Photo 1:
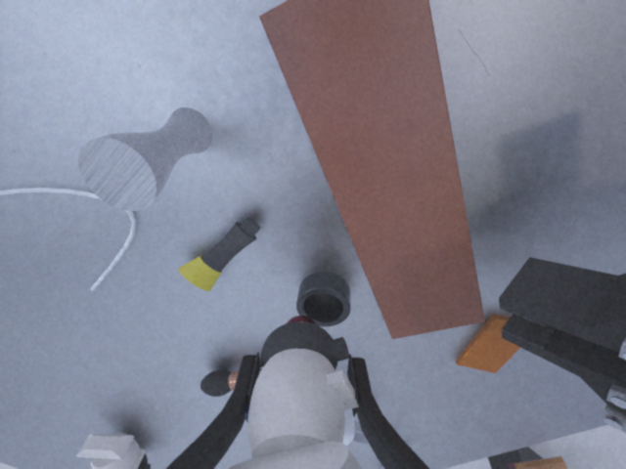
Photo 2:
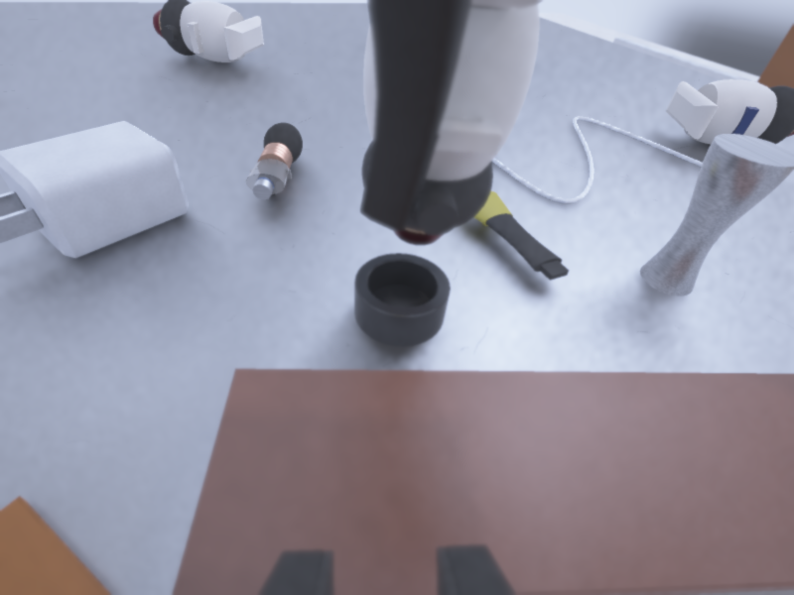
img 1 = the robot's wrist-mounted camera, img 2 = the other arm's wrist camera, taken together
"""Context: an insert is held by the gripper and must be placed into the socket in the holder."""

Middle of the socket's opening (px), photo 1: (323, 308)
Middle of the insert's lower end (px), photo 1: (301, 326)
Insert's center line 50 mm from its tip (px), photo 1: (295, 440)
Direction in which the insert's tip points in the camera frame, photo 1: [0.00, -0.50, 0.86]
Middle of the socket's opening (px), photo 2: (402, 281)
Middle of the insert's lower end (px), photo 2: (416, 228)
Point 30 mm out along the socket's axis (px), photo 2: (414, 182)
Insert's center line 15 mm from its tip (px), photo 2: (425, 182)
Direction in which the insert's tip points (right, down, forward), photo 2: [-0.11, 0.64, 0.76]
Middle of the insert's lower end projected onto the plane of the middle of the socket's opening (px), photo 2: (412, 261)
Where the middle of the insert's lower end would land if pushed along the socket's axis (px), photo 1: (303, 307)
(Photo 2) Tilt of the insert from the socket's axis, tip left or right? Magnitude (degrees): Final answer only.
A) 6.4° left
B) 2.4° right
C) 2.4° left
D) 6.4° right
C
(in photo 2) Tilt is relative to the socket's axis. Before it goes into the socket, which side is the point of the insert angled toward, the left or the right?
It's angled toward the left.
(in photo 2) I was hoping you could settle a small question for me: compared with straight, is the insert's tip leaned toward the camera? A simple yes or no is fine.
No
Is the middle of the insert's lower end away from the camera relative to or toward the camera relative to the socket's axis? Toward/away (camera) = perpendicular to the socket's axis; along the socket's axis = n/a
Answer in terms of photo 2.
Away
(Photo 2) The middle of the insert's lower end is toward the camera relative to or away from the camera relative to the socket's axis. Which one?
Away
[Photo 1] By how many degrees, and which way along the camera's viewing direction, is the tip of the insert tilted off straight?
4.1° away from the camera
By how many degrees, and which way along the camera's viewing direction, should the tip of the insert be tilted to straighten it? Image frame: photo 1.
4.1° toward the camera
